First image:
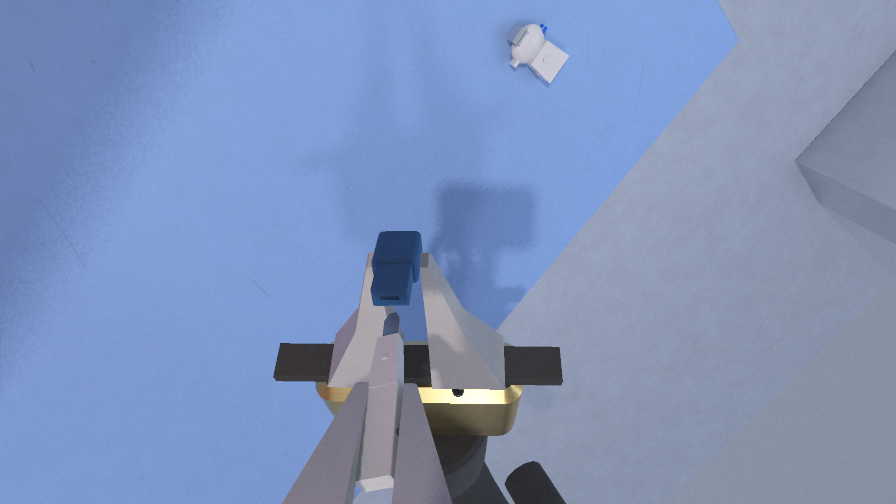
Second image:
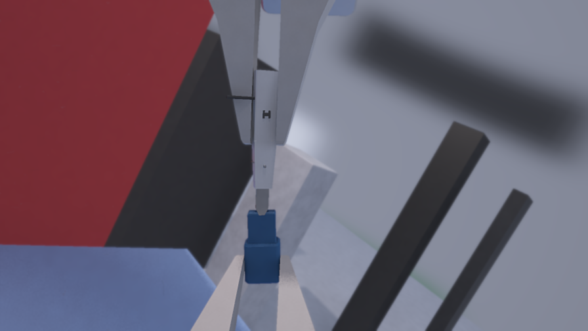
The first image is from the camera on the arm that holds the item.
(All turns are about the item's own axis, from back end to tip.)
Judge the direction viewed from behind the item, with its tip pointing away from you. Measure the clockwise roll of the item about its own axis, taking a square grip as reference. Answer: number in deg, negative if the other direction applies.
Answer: -19
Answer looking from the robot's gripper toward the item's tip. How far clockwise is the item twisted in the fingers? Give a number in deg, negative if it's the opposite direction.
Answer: -19
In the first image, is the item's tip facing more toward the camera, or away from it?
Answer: away
